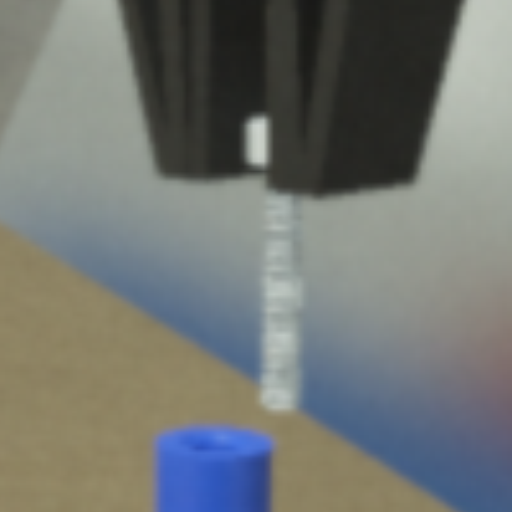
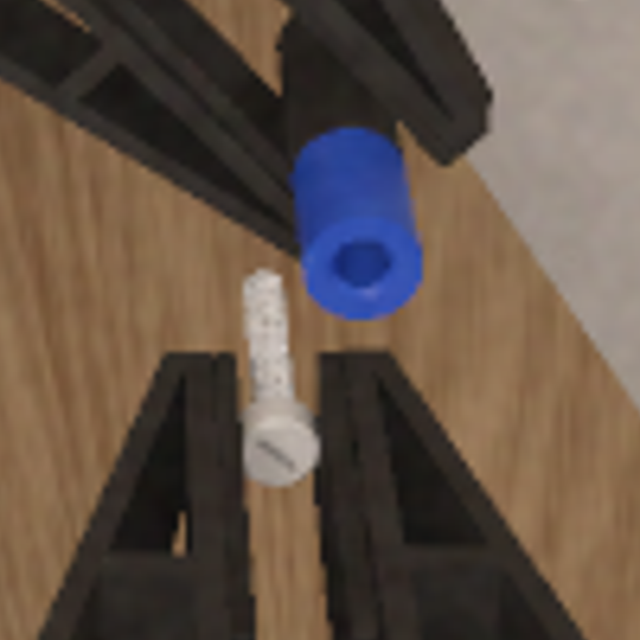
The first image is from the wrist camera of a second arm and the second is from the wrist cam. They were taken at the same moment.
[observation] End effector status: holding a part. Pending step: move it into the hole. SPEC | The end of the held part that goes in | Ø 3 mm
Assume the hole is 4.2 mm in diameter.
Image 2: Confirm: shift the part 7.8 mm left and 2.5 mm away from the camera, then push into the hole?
No. That move goes the wrong way. Shift the part 7.8 mm right and 2.5 mm away from the camera. Then slide it straight in.

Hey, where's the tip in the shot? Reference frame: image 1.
(280, 404)

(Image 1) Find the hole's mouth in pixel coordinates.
(214, 442)

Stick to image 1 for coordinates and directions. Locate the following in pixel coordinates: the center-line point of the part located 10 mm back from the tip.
(283, 276)

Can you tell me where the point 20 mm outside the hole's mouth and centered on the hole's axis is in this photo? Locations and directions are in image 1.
(218, 195)

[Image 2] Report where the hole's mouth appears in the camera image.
(363, 269)

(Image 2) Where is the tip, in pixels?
(263, 286)

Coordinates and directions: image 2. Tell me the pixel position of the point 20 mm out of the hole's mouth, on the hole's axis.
(385, 416)

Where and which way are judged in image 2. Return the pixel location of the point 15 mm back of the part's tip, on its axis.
(273, 399)

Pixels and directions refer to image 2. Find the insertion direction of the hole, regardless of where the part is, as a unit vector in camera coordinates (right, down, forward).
[-0.04, -0.53, 0.85]

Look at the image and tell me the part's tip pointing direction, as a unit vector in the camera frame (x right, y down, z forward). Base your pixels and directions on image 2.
[-0.04, -0.53, 0.85]

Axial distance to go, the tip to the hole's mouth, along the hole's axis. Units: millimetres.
4.8 mm

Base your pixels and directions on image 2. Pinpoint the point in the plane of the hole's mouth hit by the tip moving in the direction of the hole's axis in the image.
(260, 253)

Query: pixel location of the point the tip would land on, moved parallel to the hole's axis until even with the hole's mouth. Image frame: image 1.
(278, 464)
